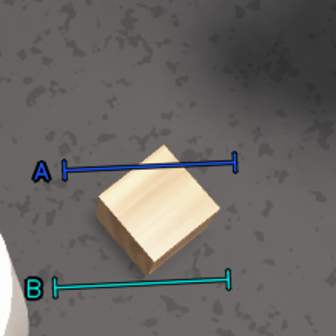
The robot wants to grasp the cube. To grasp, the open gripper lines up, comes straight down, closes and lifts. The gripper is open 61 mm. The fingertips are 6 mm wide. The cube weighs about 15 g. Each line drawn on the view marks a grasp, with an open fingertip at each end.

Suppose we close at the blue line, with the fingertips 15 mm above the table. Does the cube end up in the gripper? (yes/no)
no
